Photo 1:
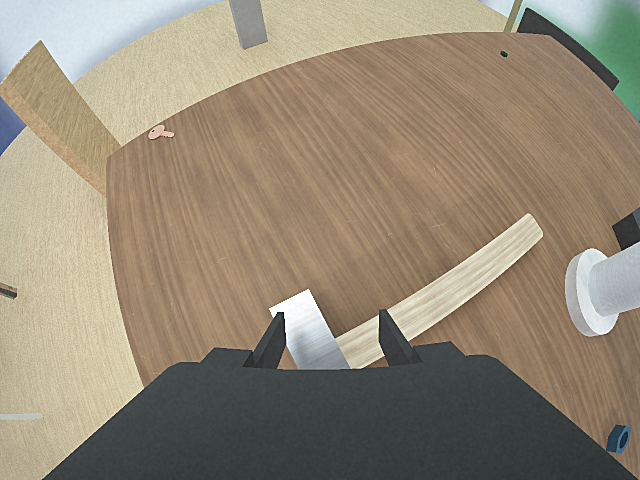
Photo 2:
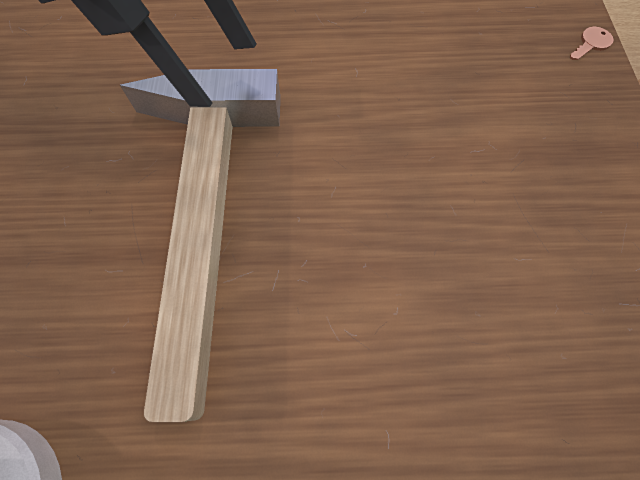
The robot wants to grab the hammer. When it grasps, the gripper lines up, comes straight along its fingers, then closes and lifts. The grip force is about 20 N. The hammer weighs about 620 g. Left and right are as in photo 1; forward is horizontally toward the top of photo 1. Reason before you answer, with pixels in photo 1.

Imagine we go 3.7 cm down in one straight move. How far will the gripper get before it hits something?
Path of the gripper's tip: (332, 327) to (332, 330)
Height above the table: 5.2 cm to 1.5 cm
After 2.1 cm, a finger hits the hammer at (291, 342).
Answer: About 2.1 cm
